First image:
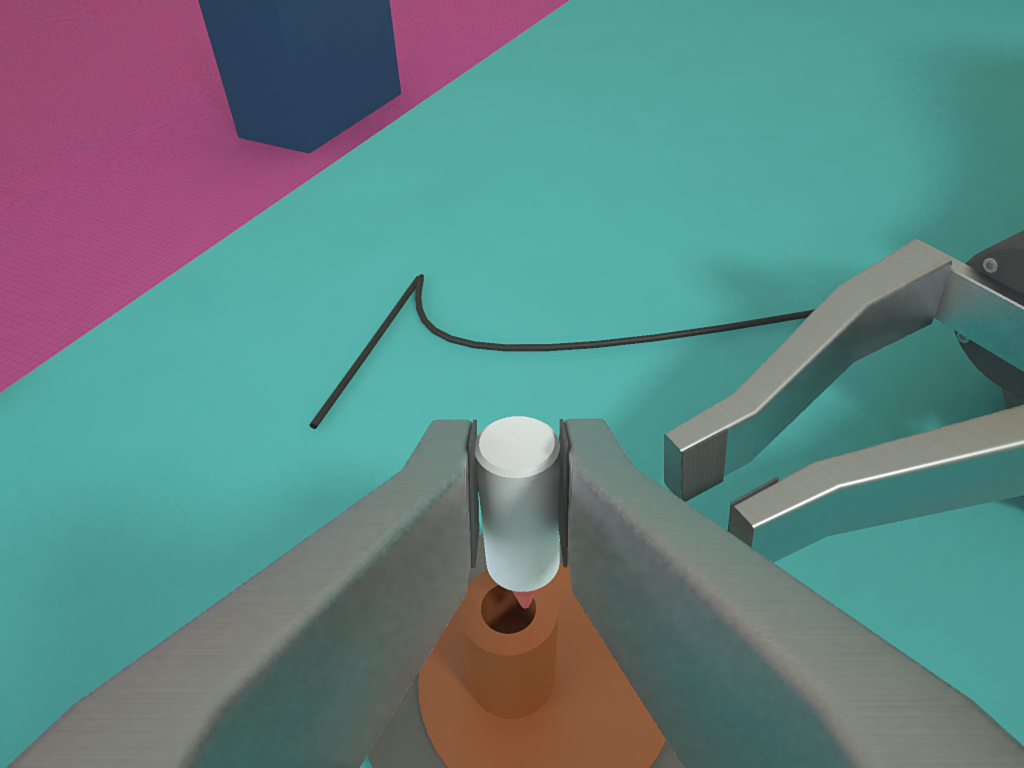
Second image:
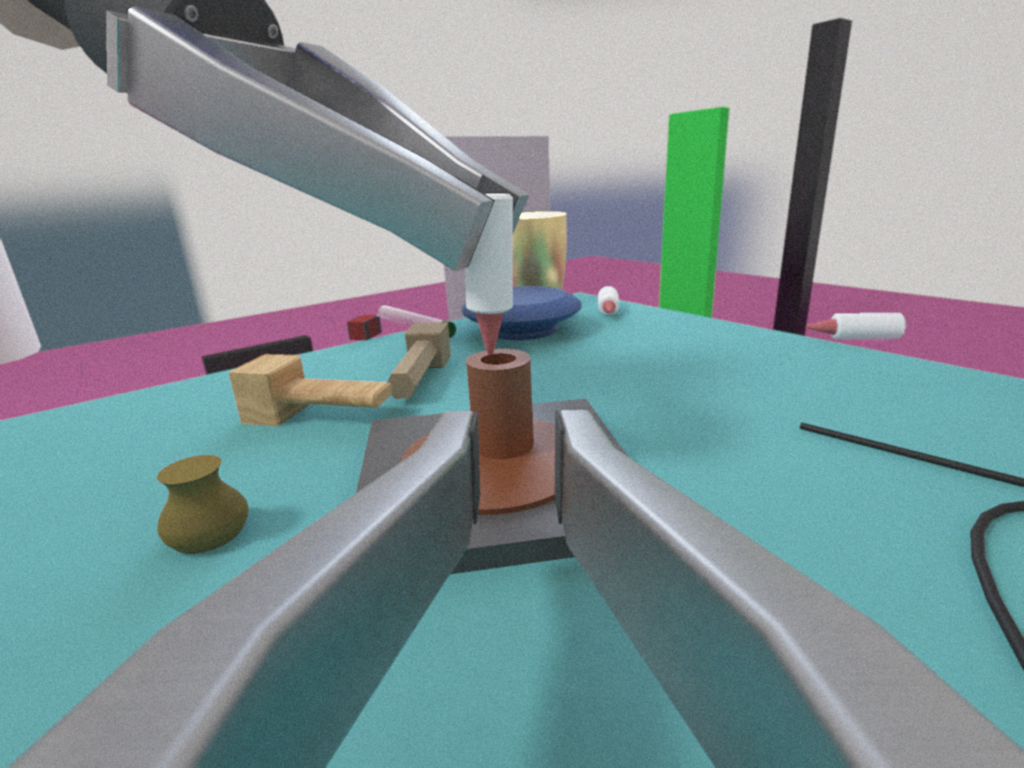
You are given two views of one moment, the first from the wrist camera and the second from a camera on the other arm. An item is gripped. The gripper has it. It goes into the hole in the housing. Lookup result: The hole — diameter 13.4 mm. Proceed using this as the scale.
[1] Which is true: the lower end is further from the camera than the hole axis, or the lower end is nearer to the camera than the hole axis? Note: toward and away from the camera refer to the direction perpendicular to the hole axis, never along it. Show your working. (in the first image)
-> The first image: lower end at [525, 604], hole at [508, 607]
The second image: lower end at [490, 353], hole at [498, 358]
Let g be the gap along the axis, d the offset away from the first image's camera, and s the offset to the right in the first image
s ≈ 4.1 mm
In the first image it looks 0.6 mm out along the axis: 0.49 g + 0.87 d - 0.02 s = 0.6
In the second image it looks 2.1 mm out along the axis: 0.95 g - 0.15 d - 0.28 s = 2.1
Solving: g = 3.3 mm, d = -1.0 mm
=> Nearer
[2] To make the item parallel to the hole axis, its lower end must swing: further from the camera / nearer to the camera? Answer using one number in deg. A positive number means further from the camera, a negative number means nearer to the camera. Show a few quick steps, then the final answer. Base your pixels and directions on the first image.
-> Lower end at [525, 604]
50 mm back along its center line: [517, 458]
If it were straight, that would be at [522, 467]
The difference has a component of 9.0 px further from the camera
At about 3.99 px/mm, that's 9.0 / 3.99 = 2.3 mm
Its tail end leans asin(2.3 / 50) = 3° that way, so its lower end points nearer to the camera
=> 3
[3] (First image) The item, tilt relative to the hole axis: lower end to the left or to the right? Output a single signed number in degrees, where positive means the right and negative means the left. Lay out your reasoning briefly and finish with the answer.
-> Lower end at [525, 604]
50 mm back along its center line: [517, 458]
If it were straight, that would be at [522, 467]
The difference has a component of 4.9 px to the left
At about 5.23 px/mm, that's 4.9 / 5.23 = 0.9 mm
Its tail end leans asin(0.9 / 50) = 1° that way, so its lower end points to the right
=> 1
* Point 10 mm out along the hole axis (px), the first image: [507, 585]
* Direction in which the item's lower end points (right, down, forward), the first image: [0.04, 0.76, 0.65]
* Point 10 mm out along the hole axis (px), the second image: [496, 332]
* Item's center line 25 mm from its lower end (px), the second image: [489, 284]
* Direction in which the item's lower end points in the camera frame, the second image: [0.00, 0.93, 0.36]
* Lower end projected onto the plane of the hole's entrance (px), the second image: [490, 362]
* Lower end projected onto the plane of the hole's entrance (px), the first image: [525, 611]
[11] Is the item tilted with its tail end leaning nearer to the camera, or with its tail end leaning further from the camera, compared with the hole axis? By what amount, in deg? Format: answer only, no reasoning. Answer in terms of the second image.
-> 0°
